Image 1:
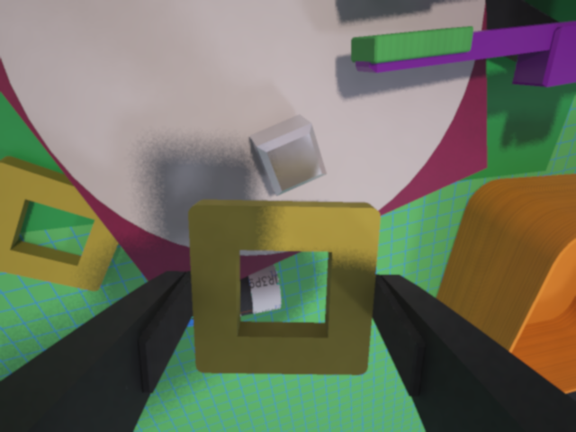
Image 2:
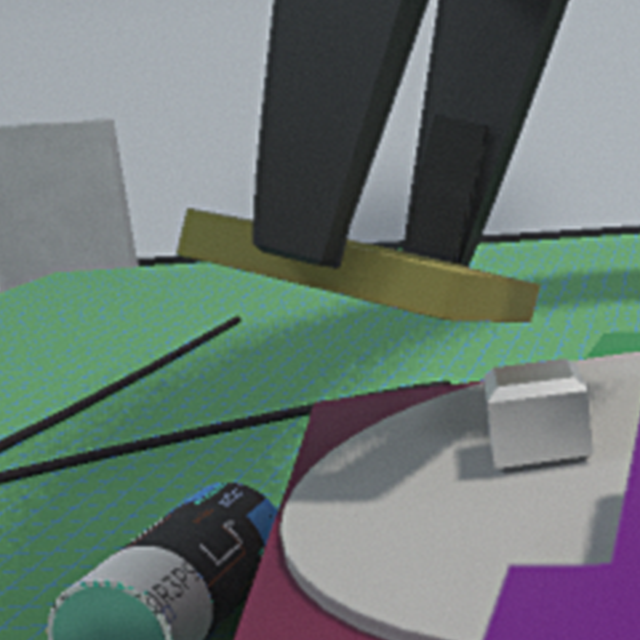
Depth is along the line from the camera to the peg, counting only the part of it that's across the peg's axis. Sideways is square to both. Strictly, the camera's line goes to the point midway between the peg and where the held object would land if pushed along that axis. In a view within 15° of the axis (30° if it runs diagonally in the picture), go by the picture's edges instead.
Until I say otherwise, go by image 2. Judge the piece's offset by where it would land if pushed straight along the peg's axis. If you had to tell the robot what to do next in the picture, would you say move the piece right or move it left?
I'd say move it right.
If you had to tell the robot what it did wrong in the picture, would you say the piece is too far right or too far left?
I'd say it's too far left.
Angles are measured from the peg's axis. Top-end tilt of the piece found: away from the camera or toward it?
The top end is tilted 8.6° away from the camera.
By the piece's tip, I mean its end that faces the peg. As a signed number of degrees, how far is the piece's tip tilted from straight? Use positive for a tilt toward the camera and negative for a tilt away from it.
+8.6°
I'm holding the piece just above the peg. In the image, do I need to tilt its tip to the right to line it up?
Yes
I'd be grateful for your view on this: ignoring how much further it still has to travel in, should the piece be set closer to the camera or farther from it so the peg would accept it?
closer
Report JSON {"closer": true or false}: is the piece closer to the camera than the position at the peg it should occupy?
{"closer": false}
